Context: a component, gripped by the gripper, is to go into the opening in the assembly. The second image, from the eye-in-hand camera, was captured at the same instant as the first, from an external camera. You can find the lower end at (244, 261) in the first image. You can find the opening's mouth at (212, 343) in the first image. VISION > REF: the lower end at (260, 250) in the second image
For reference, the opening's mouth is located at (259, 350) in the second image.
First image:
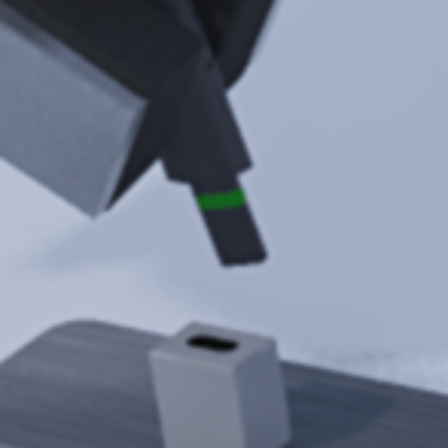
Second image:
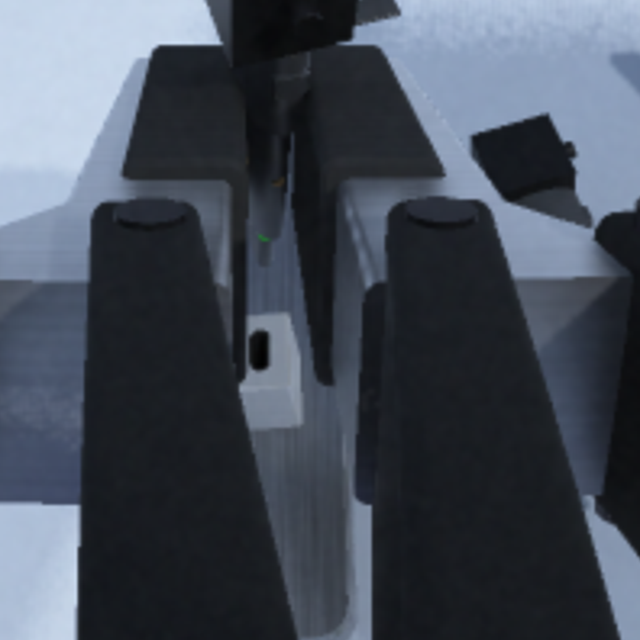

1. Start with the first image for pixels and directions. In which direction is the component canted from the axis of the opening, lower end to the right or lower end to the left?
right

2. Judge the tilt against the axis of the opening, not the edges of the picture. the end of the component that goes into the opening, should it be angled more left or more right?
left

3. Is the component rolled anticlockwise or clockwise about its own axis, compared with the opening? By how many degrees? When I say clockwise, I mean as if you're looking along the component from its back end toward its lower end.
17° anticlockwise

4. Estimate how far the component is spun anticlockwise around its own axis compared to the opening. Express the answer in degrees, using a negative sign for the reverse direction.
+17

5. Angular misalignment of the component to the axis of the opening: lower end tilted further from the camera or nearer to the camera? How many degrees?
4° further

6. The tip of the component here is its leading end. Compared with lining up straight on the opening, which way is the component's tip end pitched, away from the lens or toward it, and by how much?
Away from the lens, 4°

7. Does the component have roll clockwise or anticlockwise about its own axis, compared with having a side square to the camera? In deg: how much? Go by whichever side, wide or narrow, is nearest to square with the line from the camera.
29° clockwise

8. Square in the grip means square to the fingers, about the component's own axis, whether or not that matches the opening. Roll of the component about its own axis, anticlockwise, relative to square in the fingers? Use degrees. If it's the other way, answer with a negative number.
+17

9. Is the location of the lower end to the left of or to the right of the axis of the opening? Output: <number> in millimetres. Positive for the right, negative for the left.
+4.3

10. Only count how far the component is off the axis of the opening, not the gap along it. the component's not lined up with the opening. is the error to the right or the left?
to the right

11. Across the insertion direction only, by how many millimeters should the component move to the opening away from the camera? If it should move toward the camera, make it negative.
+6.0 mm

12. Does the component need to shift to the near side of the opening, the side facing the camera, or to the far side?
far
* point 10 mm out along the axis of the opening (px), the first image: (197, 252)
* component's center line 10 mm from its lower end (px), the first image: (211, 174)
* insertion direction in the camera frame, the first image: [0.09, 0.89, 0.45]
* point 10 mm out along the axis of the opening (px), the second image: (246, 308)
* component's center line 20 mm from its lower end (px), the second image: (264, 160)
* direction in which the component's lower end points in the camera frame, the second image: [0.00, 0.57, 0.82]
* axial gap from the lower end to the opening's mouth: 11.3 mm
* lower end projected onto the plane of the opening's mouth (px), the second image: (273, 299)
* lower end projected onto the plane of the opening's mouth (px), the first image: (261, 364)

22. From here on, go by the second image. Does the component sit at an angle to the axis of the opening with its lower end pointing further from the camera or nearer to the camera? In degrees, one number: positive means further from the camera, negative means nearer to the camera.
+8

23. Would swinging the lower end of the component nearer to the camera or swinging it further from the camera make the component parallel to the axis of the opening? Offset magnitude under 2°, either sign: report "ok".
nearer
